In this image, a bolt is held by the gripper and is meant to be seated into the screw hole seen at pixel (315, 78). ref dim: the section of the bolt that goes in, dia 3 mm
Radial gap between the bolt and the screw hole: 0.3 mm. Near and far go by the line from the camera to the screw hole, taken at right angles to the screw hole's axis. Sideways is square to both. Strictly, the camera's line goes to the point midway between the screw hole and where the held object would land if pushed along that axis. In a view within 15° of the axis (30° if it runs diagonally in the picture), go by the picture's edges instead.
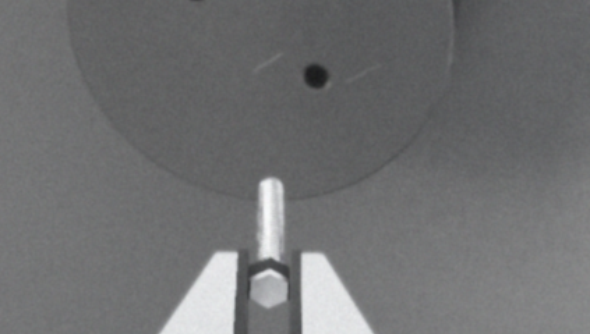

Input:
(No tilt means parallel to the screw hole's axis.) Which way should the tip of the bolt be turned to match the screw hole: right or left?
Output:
Right
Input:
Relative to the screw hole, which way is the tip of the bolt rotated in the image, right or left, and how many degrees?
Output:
Left, 10 degrees
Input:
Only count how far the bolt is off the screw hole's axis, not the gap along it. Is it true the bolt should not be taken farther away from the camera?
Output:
Yes
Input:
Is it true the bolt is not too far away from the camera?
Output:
No
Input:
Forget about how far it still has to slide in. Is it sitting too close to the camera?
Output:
No
